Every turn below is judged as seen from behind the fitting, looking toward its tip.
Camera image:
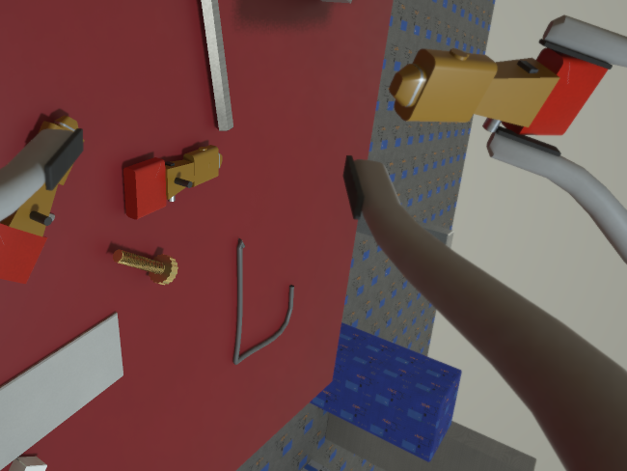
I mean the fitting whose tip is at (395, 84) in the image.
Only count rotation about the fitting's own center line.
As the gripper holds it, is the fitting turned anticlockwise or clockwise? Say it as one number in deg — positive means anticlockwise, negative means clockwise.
8
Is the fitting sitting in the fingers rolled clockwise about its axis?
No
